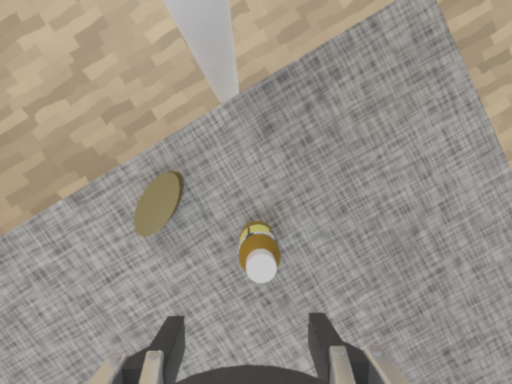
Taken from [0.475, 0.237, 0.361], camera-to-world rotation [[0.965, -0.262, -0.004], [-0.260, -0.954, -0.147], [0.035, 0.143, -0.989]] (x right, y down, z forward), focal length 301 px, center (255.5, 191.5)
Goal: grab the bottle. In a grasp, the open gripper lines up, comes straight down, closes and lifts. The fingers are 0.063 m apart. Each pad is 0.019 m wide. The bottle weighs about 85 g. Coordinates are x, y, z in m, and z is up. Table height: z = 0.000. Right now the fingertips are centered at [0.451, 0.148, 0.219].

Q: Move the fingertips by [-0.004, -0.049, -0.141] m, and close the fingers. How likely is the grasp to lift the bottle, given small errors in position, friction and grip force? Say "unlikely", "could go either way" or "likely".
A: unlikely
